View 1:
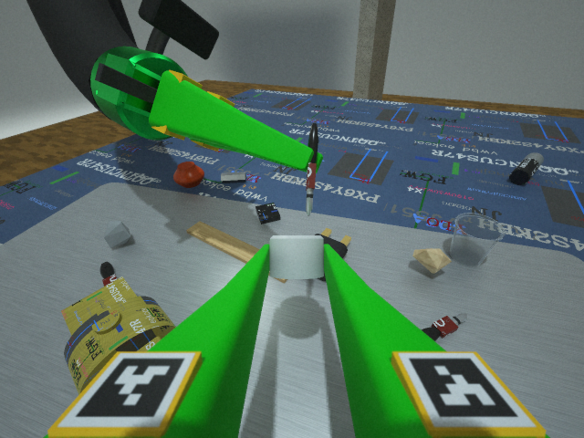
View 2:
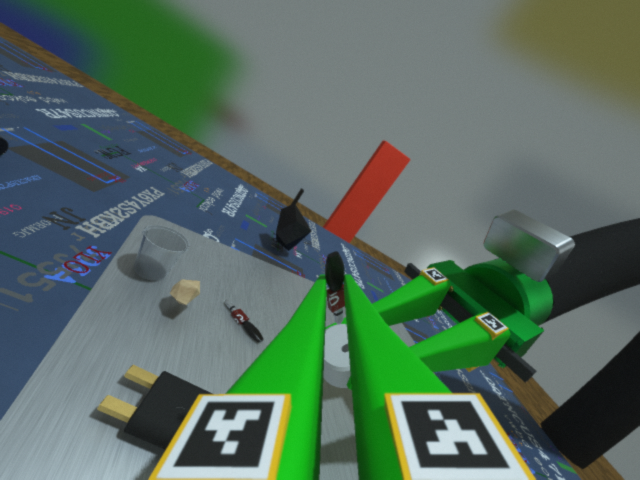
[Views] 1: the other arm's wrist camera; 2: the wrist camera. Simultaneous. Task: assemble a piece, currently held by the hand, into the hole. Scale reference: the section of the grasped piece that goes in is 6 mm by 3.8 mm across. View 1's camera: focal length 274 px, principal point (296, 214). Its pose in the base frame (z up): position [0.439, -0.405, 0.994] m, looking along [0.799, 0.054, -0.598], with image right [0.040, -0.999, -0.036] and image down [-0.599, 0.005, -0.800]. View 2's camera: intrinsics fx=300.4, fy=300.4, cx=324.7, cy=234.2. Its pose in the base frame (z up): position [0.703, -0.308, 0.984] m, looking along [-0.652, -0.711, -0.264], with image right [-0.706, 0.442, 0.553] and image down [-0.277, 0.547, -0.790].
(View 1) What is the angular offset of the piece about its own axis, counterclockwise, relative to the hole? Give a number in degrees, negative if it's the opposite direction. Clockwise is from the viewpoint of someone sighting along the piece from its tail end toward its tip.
1
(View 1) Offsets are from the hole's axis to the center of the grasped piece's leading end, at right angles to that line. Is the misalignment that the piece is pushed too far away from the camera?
No
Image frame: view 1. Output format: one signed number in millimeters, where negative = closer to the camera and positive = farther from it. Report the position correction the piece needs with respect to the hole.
1.3
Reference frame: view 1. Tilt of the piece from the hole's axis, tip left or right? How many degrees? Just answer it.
Left, 4 deg
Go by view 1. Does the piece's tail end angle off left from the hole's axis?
No
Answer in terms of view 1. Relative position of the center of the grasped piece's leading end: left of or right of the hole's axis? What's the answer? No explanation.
Right
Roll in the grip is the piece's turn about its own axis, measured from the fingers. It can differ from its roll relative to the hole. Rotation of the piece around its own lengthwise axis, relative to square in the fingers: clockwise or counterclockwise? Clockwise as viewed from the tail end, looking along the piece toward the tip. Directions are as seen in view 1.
Counterclockwise
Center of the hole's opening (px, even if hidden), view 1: (291, 235)
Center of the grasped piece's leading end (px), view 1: (308, 215)
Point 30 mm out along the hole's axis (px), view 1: (291, 184)
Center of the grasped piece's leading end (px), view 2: (339, 323)
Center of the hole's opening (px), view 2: (346, 347)
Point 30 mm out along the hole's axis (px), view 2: (345, 318)
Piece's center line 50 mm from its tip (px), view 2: (333, 260)
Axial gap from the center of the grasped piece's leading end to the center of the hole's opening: 11.6 mm
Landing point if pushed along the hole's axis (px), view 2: (339, 334)
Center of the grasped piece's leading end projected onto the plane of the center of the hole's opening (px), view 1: (308, 235)
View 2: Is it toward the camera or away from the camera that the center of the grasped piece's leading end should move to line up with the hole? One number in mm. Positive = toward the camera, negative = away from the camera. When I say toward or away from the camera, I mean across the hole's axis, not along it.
9.4
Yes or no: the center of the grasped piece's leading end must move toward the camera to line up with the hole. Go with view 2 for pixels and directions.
Yes
